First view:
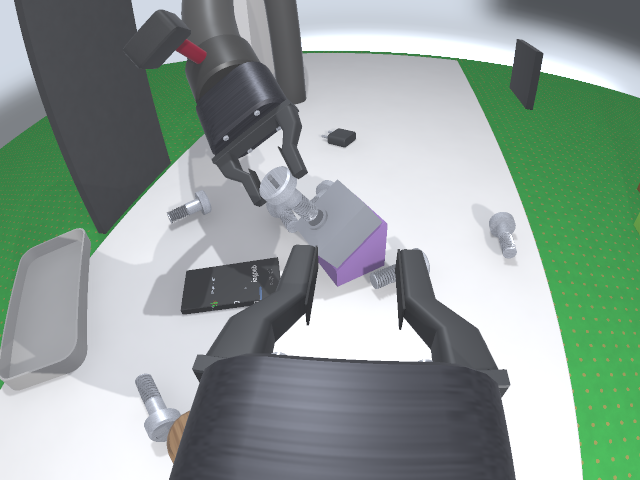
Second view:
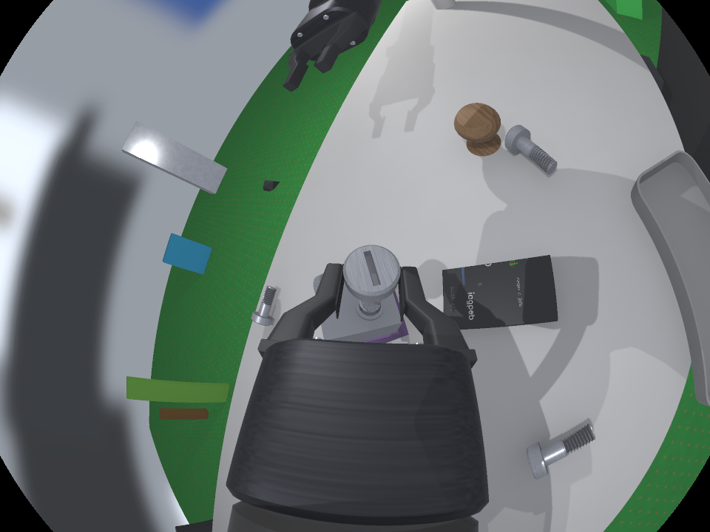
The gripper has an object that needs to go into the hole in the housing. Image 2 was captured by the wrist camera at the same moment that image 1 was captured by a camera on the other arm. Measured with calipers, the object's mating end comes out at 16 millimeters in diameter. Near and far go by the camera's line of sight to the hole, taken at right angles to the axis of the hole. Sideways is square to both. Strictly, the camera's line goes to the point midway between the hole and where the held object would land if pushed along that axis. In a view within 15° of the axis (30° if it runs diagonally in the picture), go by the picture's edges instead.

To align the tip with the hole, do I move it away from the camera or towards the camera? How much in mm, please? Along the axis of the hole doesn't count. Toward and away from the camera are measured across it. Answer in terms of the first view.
0.0 mm

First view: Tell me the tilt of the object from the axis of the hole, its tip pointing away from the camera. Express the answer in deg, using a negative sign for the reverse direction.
0

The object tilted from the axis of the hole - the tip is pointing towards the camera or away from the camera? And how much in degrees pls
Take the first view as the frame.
0°
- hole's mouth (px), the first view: (315, 217)
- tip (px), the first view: (311, 213)
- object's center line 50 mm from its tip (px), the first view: (275, 183)
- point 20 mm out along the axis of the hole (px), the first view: (302, 206)
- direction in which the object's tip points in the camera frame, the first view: [0.51, 0.41, 0.75]
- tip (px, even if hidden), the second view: (370, 302)
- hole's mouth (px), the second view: (370, 305)
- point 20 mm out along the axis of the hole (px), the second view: (371, 295)
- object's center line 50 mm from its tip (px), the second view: (371, 270)
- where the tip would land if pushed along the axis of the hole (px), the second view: (369, 305)
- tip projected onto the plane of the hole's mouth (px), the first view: (315, 217)
